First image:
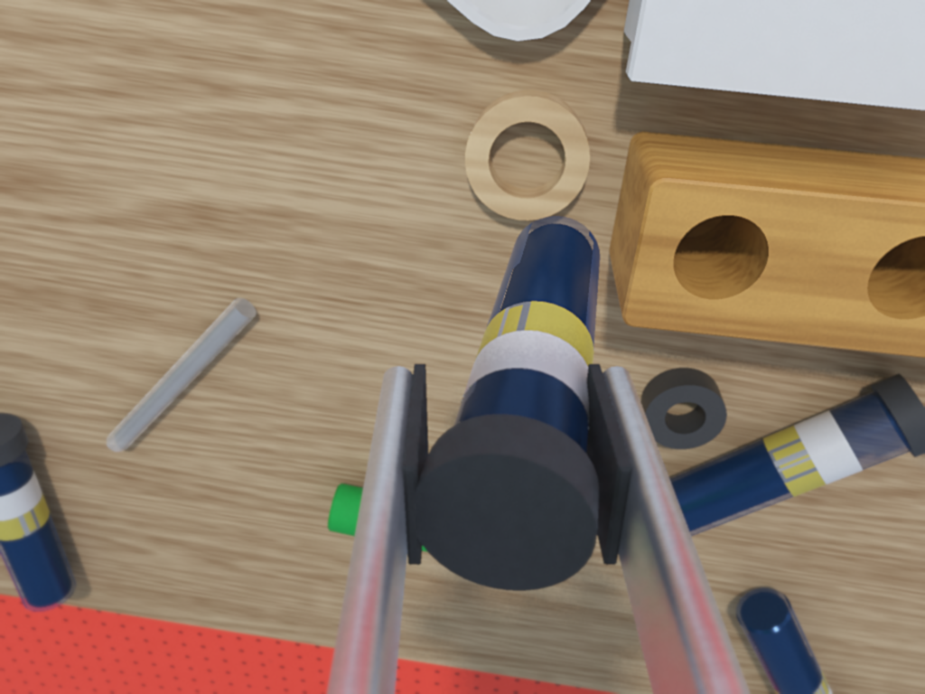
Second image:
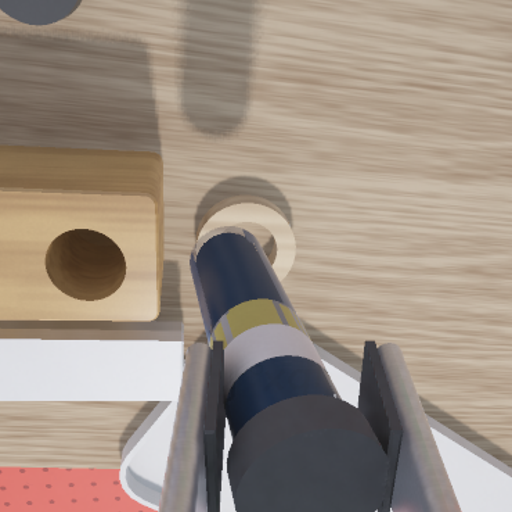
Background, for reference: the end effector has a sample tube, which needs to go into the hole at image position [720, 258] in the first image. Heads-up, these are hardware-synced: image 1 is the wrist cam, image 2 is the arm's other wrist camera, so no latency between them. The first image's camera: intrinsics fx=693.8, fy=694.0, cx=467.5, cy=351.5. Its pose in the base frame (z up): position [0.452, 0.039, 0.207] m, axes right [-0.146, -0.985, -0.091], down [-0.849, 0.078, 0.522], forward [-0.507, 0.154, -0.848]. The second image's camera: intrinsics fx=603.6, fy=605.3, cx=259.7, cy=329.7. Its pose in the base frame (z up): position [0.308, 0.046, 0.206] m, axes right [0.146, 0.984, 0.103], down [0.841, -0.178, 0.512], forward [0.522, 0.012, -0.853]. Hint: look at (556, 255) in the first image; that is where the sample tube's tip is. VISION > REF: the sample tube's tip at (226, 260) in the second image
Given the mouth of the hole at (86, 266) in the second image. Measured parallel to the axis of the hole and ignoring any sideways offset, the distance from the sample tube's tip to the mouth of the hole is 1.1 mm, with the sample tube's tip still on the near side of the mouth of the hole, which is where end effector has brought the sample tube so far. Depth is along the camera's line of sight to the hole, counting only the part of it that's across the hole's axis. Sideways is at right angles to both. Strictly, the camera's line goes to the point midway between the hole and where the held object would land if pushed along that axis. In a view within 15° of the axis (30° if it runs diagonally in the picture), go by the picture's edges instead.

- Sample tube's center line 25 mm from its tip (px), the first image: (547, 301)
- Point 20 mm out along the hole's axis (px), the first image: (740, 295)
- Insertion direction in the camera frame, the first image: [0.09, -0.52, 0.85]
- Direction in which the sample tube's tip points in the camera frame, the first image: [0.19, -0.52, 0.83]
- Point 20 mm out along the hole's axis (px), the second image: (75, 298)
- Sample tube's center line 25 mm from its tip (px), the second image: (241, 299)
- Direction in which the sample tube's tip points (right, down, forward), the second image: [-0.20, -0.50, 0.84]
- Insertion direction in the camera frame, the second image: [-0.10, -0.51, 0.85]
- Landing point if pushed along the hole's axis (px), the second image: (226, 258)
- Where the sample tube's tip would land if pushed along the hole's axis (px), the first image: (556, 254)

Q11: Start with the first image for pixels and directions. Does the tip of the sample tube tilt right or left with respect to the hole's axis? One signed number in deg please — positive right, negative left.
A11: 5.3
